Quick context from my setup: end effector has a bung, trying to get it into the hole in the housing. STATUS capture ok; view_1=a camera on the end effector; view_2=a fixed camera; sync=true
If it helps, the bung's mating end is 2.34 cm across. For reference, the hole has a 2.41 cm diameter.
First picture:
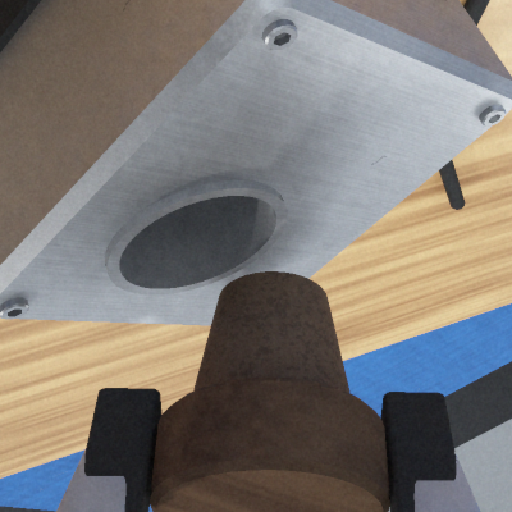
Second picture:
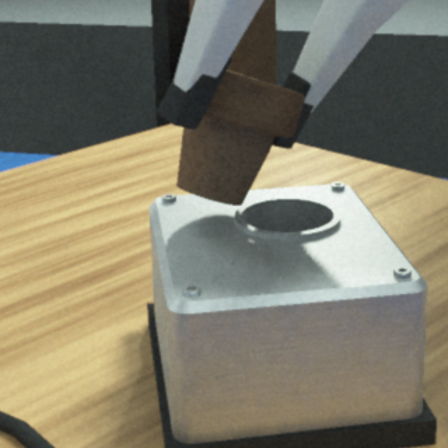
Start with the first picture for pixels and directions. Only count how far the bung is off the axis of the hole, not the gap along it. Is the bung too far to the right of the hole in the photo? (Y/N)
Y
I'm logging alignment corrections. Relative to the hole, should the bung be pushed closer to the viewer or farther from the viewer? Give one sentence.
It should be pushed closer to the viewer.
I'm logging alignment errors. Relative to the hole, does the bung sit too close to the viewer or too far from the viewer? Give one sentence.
It sits too far from the viewer.
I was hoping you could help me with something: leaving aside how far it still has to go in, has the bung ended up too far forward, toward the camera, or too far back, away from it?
back
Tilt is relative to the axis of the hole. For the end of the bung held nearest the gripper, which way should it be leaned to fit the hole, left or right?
right
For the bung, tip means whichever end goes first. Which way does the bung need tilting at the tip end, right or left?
Left
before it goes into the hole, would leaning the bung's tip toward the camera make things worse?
no
